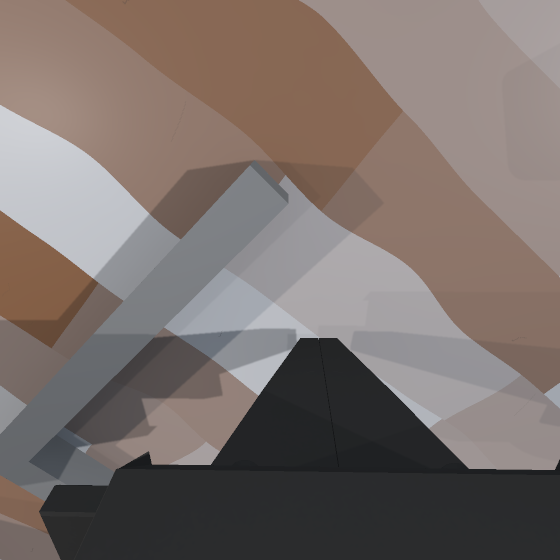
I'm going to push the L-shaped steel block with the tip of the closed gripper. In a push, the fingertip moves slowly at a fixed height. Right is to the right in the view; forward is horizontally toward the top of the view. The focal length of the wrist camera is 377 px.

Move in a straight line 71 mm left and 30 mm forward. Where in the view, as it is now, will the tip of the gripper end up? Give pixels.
[88, 260]

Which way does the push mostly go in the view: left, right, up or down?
left

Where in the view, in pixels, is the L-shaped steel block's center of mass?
[109, 391]

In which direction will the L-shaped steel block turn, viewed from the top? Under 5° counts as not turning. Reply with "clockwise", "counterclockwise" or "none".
counterclockwise
